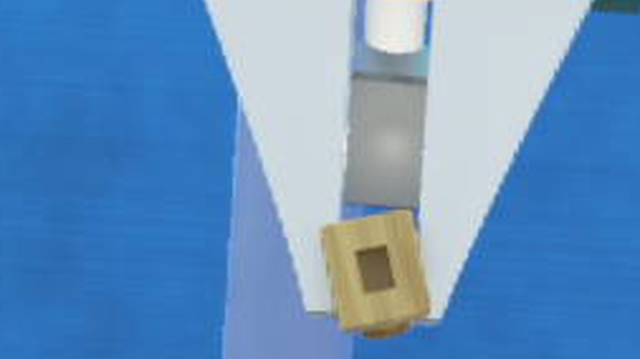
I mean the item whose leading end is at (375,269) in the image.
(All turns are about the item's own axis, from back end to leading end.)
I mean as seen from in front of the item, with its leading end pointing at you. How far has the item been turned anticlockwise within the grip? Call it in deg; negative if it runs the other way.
15

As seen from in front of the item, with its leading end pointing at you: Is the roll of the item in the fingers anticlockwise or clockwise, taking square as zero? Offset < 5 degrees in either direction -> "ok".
Anticlockwise

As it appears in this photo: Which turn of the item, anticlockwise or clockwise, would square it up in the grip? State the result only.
Clockwise

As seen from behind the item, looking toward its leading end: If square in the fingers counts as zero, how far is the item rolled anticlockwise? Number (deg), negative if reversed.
-15
